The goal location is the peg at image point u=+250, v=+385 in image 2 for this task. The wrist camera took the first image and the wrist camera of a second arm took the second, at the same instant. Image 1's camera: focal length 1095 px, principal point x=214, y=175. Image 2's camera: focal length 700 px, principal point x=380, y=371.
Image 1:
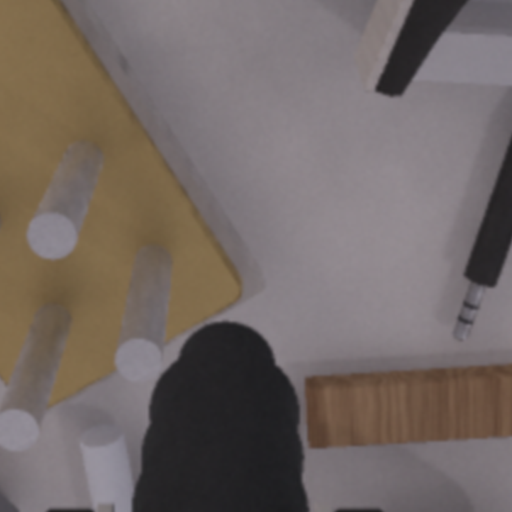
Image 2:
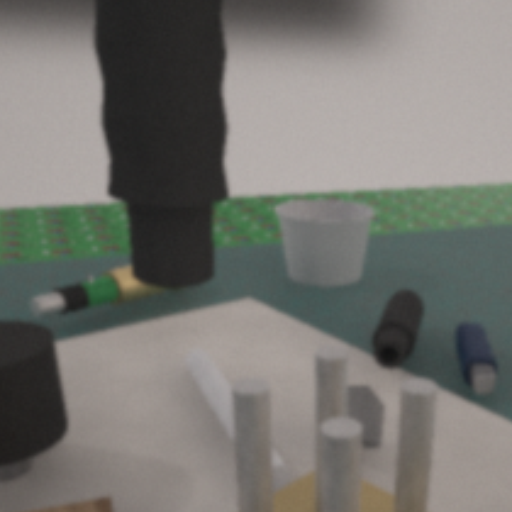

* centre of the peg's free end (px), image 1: x=138, y=360
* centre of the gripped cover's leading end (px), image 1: x=226, y=365
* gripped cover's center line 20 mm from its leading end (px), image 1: x=223, y=441
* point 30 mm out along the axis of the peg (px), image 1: x=124, y=459
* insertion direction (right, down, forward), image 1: [0.00, -0.29, 0.96]
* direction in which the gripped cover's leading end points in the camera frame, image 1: [0.03, -0.28, 0.96]
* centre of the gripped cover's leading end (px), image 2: x=174, y=275
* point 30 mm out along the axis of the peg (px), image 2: x=244, y=242
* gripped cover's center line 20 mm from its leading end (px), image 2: x=167, y=150
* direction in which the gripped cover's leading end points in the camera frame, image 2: [-0.07, 0.90, 0.42]
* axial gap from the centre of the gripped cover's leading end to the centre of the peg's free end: 28 mm
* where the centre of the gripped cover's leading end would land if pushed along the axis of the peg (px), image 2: x=187, y=425
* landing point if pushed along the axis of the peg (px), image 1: x=224, y=284
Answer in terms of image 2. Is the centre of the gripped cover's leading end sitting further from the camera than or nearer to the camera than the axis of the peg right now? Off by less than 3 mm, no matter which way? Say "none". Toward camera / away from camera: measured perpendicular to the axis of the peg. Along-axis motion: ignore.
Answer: nearer
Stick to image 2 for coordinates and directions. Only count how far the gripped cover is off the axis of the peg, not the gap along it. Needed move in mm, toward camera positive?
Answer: -15 mm
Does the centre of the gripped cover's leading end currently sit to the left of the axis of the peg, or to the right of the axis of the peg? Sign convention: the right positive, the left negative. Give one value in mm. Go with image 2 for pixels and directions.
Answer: -12
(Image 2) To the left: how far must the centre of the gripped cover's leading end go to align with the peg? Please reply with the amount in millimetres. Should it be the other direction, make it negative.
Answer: -12
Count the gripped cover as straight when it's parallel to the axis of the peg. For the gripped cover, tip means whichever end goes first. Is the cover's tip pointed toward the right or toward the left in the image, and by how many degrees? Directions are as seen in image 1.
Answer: Toward the right, 2°
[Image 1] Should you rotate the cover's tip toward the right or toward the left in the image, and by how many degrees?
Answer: Toward the left, 2°
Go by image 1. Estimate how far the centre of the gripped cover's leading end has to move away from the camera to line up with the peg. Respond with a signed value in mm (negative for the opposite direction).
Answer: +14
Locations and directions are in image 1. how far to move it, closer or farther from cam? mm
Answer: farther, 14 mm
